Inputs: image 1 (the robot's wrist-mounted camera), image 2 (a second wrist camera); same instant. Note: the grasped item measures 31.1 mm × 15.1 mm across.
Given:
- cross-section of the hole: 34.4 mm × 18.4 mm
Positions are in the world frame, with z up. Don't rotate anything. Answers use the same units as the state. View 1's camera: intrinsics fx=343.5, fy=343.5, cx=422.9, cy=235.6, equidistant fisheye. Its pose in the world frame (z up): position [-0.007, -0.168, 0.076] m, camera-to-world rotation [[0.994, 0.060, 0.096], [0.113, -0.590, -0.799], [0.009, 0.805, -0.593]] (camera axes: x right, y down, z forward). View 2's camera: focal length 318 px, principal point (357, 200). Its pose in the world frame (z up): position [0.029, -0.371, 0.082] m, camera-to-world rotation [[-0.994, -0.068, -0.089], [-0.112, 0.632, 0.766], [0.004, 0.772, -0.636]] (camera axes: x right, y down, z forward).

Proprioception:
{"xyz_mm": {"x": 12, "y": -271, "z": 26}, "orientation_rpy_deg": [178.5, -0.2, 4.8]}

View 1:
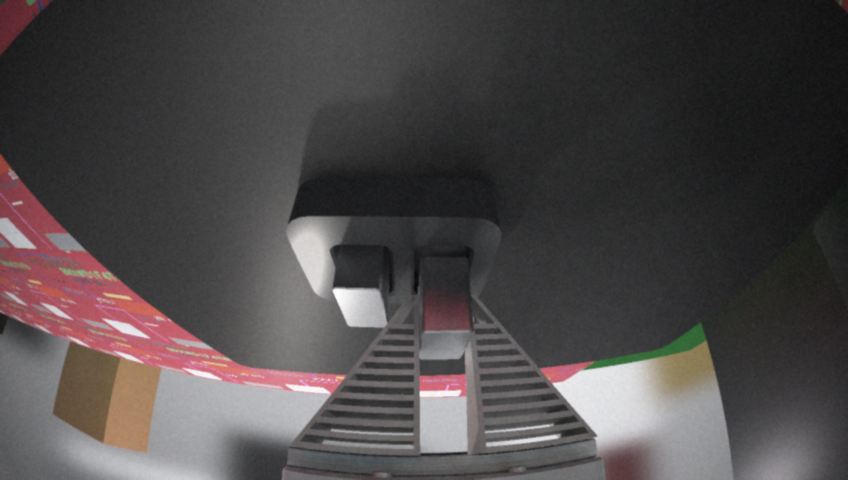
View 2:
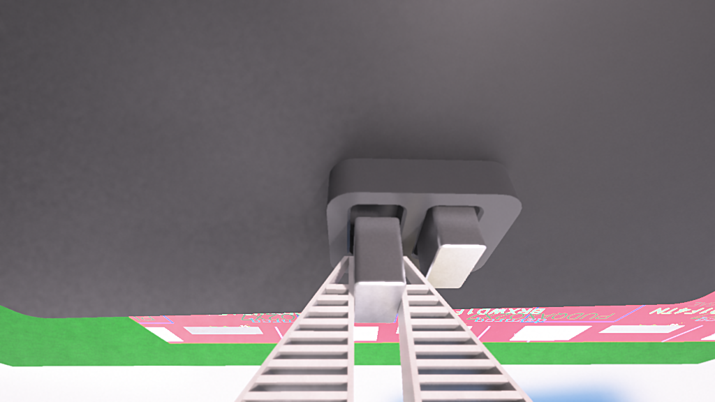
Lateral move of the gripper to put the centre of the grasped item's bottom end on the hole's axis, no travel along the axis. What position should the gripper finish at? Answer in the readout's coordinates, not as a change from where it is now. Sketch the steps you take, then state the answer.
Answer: Now at {"x": 12, "y": -271, "z": 26}
Move by {"x": 0, "y": -1, "z": 0}
x: 12 + 0 = 12
y: -271 - 1 = -272
z: 26 + 0 = 26
=> {"x": 12, "y": -272, "z": 26}
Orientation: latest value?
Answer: [178.5, -0.2, 4.8]
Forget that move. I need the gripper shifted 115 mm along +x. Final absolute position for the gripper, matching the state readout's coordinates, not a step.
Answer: {"x": 127, "y": -271, "z": 26}
